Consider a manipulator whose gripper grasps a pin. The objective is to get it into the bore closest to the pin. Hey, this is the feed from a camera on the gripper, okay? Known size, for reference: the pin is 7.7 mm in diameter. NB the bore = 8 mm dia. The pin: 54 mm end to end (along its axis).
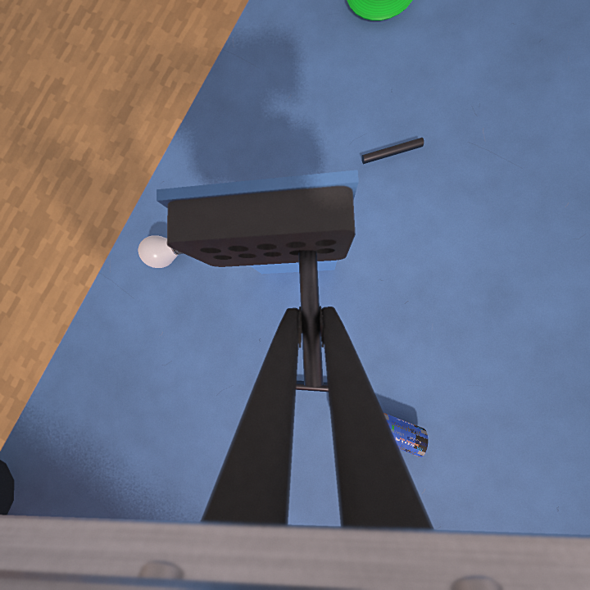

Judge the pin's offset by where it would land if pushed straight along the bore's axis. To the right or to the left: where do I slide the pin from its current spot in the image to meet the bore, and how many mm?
To the left, 3.7 mm
